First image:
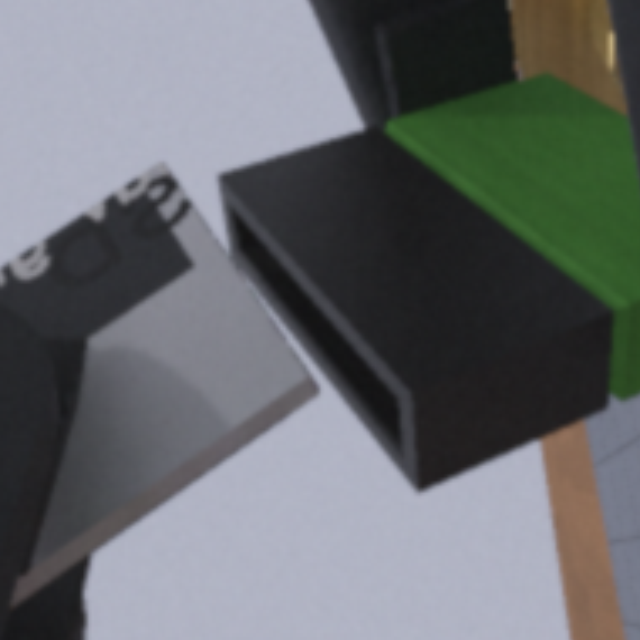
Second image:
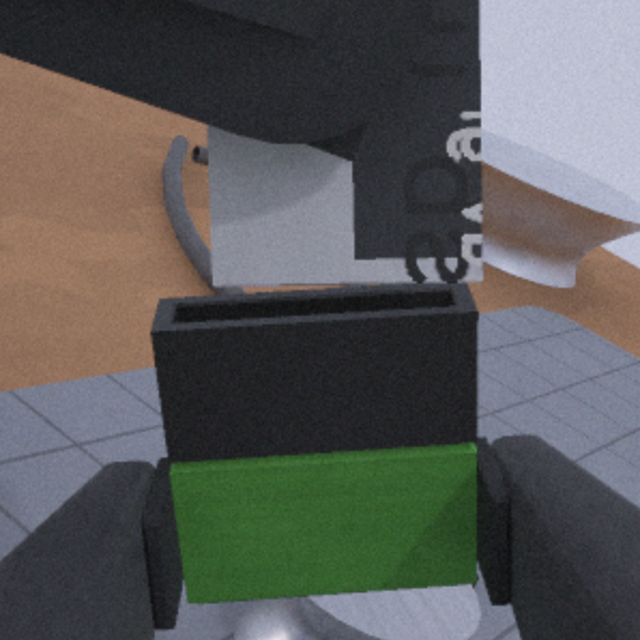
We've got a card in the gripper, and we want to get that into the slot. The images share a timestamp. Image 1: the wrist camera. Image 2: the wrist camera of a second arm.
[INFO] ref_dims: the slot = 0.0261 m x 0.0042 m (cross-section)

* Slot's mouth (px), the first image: x=304, y=313
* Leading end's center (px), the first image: x=234, y=263
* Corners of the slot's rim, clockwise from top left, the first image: x=228, y=204, x=397, y=400, x=401, y=453, x=235, y=250
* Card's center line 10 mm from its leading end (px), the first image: x=108, y=350
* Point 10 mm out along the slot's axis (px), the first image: x=163, y=365
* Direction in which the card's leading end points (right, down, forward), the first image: [0.82, -0.56, 0.10]
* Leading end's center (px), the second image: x=347, y=284
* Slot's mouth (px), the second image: x=314, y=304
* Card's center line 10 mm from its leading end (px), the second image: x=344, y=171
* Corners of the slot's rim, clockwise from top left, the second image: x=175, y=304, x=450, y=287, x=456, y=304, x=171, y=322
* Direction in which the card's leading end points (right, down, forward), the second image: [0.02, 0.99, 0.10]
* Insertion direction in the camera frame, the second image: [0.04, 0.90, 0.44]
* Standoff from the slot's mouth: 3.3 mm
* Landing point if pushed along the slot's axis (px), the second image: x=348, y=318
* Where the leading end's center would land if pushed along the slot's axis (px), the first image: x=279, y=248
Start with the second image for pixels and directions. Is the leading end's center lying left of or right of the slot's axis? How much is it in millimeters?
3.1 mm right
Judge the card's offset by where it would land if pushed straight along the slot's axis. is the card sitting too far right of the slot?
yes
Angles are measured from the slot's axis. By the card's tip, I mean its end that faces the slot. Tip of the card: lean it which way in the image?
Right
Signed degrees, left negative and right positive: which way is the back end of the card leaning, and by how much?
+1.9°
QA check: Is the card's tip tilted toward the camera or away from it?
The tip is tilted 20.4° toward the camera.
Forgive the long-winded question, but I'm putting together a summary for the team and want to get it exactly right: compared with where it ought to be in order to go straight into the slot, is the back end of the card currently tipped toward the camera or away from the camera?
Away
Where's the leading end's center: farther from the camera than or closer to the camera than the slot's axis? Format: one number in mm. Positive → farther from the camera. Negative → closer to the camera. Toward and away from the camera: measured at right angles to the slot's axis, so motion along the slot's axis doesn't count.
-3.5
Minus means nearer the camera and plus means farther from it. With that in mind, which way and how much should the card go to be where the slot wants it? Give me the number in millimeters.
+3.5 mm
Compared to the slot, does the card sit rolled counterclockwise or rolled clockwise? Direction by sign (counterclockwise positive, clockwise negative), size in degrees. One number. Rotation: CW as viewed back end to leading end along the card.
-9.1
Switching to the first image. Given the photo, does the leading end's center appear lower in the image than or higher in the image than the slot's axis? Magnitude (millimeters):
4.7 mm higher
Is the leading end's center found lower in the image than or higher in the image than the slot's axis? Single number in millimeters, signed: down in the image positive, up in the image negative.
-4.7
